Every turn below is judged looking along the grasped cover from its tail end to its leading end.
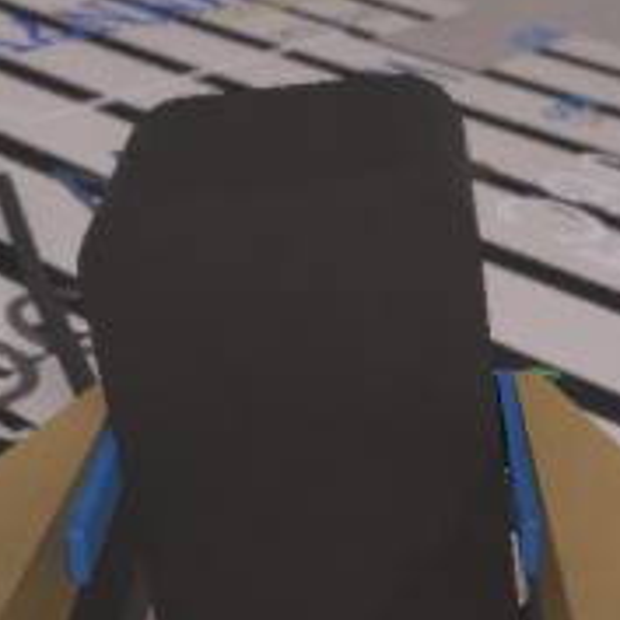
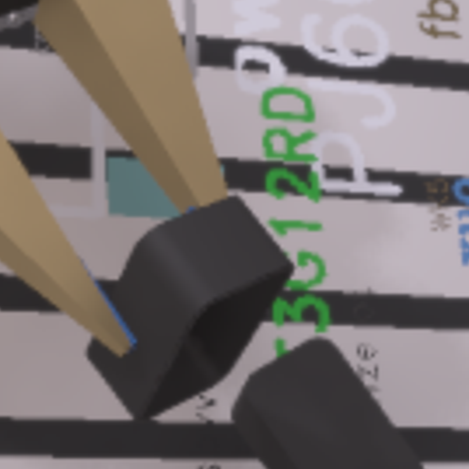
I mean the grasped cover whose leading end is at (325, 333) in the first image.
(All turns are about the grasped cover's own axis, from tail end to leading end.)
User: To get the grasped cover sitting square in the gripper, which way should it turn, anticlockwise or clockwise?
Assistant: clockwise
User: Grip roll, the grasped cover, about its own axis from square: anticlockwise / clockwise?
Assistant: anticlockwise
